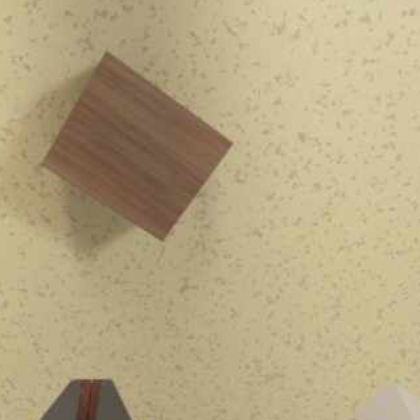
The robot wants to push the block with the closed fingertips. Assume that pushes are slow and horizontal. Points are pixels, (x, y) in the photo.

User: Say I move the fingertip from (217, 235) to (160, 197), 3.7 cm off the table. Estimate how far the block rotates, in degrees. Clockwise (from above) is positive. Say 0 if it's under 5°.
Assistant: 11
